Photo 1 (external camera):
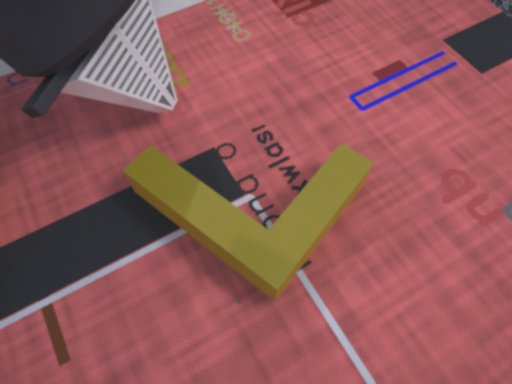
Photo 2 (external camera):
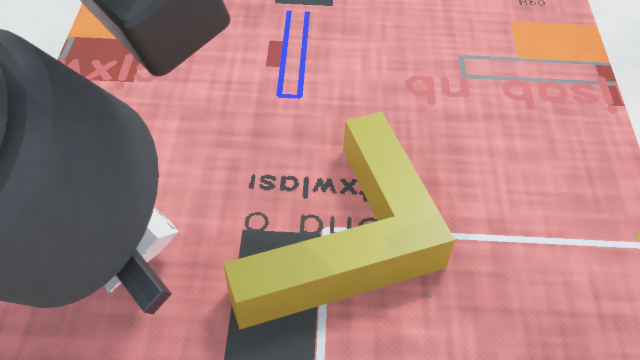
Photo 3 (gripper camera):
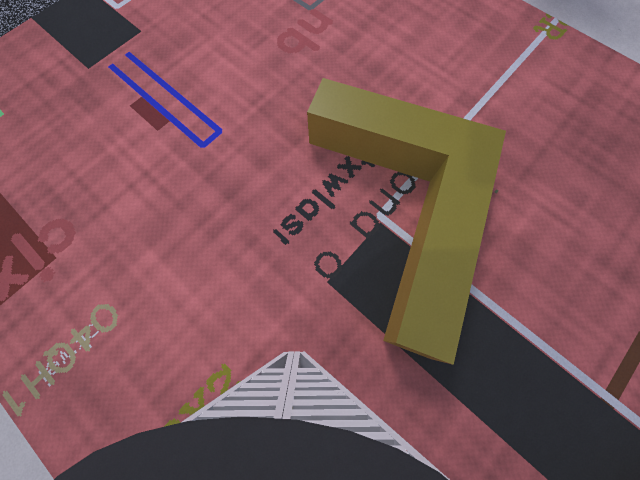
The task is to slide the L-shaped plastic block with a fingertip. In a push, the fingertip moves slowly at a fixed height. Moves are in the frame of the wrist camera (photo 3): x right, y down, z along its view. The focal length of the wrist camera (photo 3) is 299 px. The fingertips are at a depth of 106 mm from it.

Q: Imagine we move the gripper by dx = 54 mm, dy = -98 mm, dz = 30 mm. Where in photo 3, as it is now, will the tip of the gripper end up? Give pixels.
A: (420, 120)

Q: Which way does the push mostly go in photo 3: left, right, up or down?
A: up

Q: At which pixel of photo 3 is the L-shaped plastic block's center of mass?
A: (417, 191)

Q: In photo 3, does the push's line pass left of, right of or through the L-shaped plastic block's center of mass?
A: Left of it

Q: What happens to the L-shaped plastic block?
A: It slides, and turns clockwise by about 10° (seen from above).

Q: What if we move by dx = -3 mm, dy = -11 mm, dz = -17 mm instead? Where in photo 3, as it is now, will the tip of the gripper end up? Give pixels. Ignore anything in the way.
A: (279, 351)

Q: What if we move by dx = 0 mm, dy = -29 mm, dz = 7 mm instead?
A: (296, 279)
